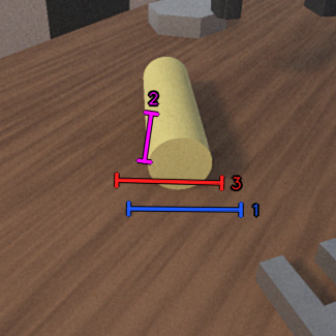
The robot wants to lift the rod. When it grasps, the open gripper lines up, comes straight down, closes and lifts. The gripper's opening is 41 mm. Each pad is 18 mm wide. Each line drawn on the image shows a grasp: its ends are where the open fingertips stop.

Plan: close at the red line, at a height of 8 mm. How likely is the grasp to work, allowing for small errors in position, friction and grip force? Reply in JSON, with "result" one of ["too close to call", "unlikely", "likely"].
{"result": "likely"}
